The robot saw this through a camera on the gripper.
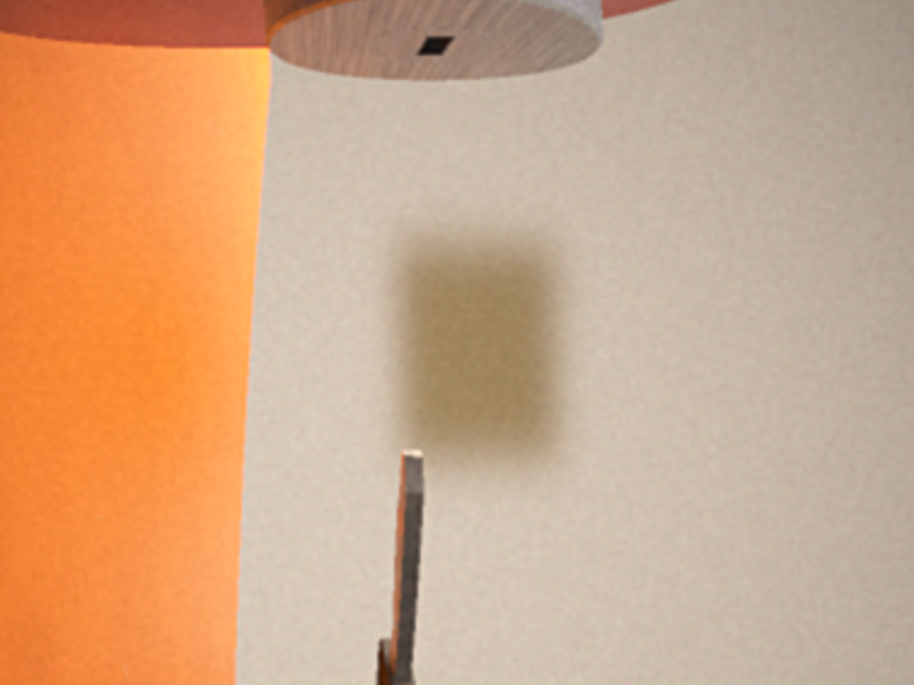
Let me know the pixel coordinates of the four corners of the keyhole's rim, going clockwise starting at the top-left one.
(427, 35), (455, 36), (441, 55), (416, 54)

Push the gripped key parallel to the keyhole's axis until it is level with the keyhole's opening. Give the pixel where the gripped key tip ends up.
(404, 45)

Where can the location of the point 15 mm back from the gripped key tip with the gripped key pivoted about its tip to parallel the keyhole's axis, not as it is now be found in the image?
(409, 589)

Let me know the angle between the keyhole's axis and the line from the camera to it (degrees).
74

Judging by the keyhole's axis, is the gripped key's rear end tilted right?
no

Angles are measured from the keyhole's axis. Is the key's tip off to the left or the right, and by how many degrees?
The right, 2°

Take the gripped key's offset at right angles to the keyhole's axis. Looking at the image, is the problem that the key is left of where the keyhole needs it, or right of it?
It's left of it.

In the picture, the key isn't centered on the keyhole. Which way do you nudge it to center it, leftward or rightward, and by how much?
Rightward, 2.8 mm

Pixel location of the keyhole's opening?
(434, 45)

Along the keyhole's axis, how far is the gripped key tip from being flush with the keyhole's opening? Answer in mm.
39.2 mm
